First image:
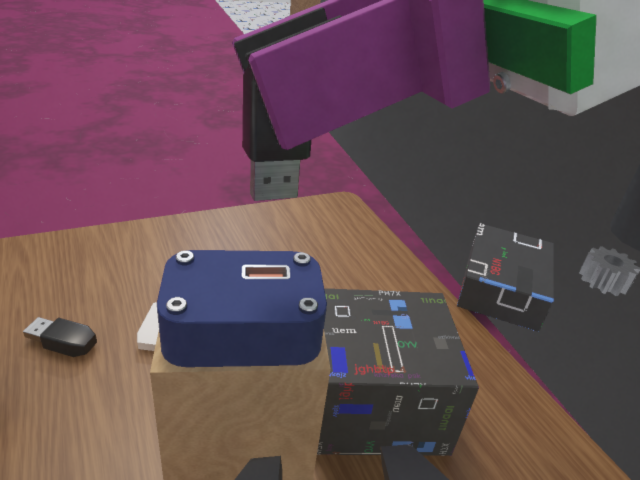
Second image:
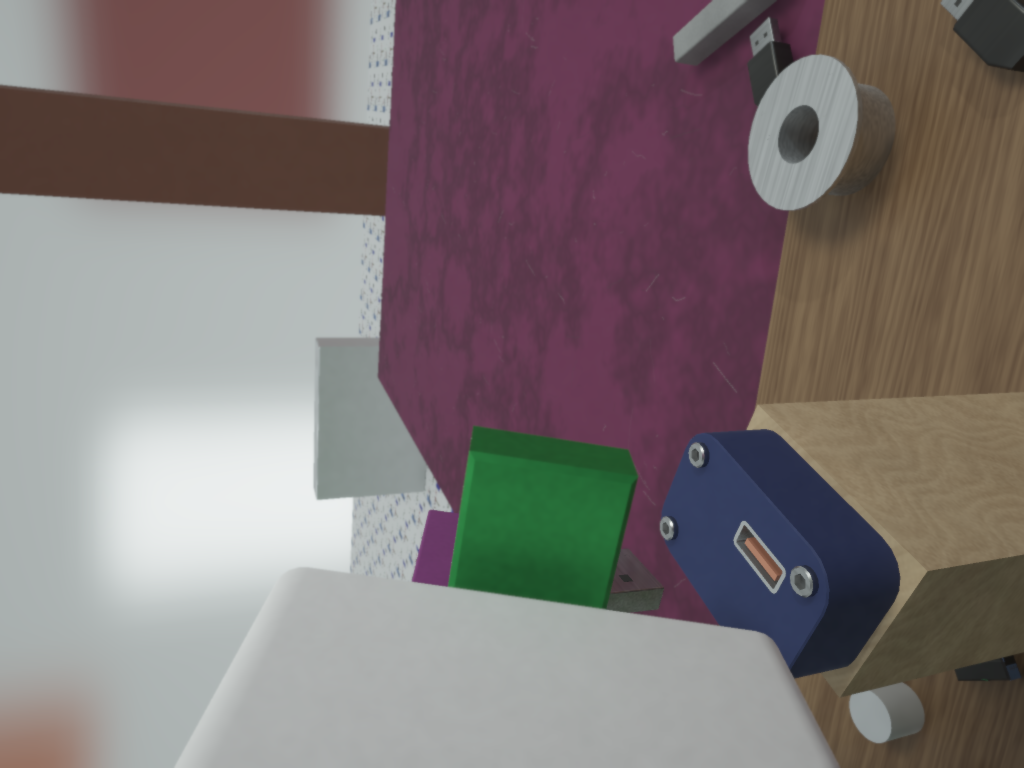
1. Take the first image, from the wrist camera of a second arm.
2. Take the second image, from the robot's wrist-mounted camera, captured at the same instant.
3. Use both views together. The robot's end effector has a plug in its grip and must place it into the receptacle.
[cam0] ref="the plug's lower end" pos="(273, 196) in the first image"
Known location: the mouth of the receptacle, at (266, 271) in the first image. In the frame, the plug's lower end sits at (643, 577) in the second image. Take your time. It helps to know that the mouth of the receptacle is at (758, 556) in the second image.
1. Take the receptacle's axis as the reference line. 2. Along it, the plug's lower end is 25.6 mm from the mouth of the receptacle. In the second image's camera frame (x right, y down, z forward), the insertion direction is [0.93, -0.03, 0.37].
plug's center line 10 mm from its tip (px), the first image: (275, 160)
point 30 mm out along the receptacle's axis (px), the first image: (270, 181)
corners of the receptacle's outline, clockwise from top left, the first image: (245, 266), (286, 267), (287, 277), (244, 276)
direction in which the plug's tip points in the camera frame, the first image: [-0.09, 0.86, 0.51]
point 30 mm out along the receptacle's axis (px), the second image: (618, 576)
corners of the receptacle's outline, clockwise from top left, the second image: (744, 524), (783, 571), (773, 589), (735, 541)
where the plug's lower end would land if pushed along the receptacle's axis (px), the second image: (761, 560)
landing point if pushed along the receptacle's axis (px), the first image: (269, 272)
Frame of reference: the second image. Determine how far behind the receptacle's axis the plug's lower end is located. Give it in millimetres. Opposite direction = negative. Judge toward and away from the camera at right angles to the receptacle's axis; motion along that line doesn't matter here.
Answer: -1
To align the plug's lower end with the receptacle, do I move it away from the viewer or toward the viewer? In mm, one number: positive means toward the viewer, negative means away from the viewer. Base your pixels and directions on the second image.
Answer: -1
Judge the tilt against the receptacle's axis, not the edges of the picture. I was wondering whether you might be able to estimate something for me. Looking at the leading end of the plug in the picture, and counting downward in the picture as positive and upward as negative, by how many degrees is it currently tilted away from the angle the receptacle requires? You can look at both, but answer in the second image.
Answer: +2°
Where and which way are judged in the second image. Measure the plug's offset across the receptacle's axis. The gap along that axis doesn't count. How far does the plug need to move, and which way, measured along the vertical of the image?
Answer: 1 mm toward the top
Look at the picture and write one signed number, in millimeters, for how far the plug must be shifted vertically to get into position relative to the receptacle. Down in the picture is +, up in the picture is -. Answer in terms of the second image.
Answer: -1 mm
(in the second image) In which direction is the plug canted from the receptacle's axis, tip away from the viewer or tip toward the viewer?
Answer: away
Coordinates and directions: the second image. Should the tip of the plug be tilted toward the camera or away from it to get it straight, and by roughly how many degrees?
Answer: Toward the camera, 3°
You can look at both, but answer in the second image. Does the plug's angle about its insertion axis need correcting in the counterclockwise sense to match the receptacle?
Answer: No.
